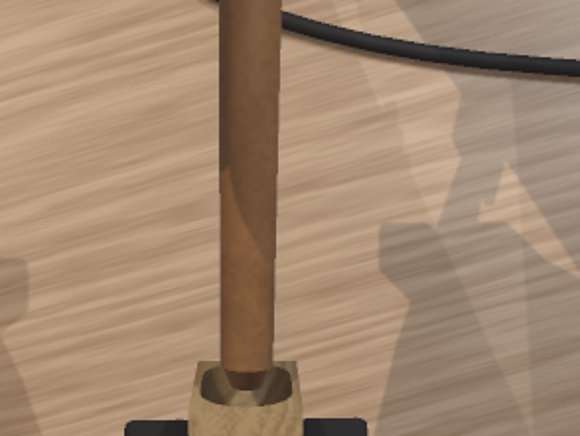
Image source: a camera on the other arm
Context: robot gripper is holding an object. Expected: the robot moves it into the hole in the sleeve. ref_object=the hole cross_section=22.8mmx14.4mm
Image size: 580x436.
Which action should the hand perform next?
It's lined up and straight, so slide it straight in.
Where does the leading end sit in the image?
(246, 380)
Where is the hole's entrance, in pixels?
(246, 383)
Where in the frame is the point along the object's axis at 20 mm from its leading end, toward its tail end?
(247, 251)
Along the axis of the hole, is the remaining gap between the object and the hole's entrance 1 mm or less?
Yes
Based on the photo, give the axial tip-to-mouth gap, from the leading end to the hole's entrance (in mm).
0.2 mm
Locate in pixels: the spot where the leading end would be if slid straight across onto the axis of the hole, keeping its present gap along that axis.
(246, 382)
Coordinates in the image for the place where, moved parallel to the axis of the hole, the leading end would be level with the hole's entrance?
(246, 382)
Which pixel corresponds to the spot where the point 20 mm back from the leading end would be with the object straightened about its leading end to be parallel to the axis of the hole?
(246, 251)
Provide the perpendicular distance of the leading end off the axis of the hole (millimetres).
0.8 mm
